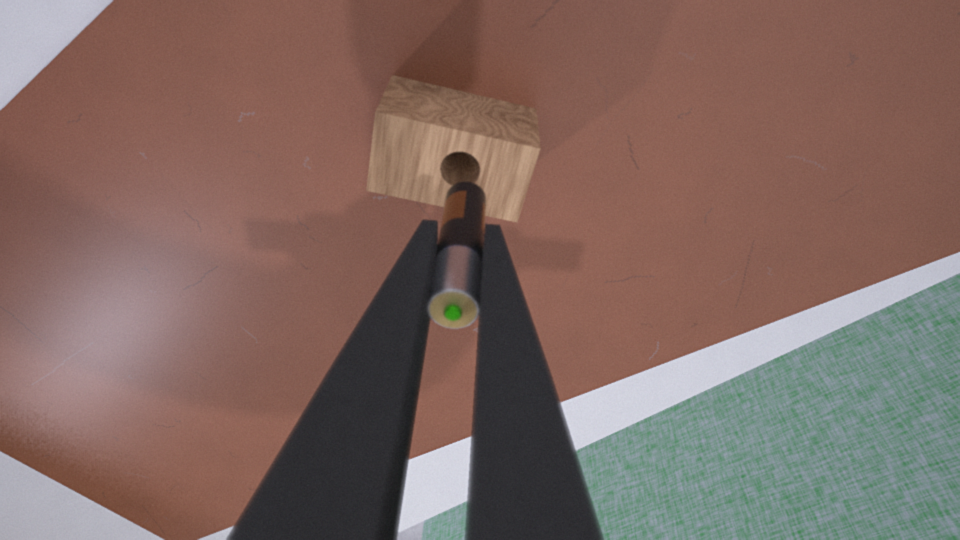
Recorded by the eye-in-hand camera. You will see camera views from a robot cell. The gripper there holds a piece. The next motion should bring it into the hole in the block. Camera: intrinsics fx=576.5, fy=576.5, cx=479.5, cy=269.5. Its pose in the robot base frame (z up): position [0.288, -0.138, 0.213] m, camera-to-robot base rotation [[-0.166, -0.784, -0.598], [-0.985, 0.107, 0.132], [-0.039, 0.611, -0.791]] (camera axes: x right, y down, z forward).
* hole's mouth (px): [460, 169]
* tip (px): [466, 198]
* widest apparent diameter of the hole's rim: 40 px
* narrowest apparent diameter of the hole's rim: 36 px
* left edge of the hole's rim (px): [440, 167]
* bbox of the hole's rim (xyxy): [440, 151, 480, 187]
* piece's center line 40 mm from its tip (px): [454, 297]
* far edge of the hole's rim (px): [458, 187]
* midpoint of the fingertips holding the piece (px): [460, 248]
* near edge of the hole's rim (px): [462, 151]
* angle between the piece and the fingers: 0 degrees
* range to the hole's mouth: 17.2 cm
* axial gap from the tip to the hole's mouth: 2.21 cm
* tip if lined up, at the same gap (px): [454, 209]

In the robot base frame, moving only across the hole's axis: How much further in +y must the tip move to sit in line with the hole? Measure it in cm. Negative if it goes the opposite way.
0.36

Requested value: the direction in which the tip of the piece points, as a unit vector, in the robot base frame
[-0.01, 0.00, -1.00]

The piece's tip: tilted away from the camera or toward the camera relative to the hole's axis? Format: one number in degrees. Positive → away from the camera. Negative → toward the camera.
0

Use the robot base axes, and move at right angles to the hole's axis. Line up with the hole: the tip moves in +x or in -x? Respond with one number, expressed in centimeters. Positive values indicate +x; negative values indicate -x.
-0.29

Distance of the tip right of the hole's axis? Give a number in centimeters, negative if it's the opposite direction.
0.26

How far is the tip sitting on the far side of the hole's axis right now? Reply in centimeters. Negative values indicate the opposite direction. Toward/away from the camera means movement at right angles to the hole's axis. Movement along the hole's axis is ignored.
-0.38

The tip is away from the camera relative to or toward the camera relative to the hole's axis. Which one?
toward
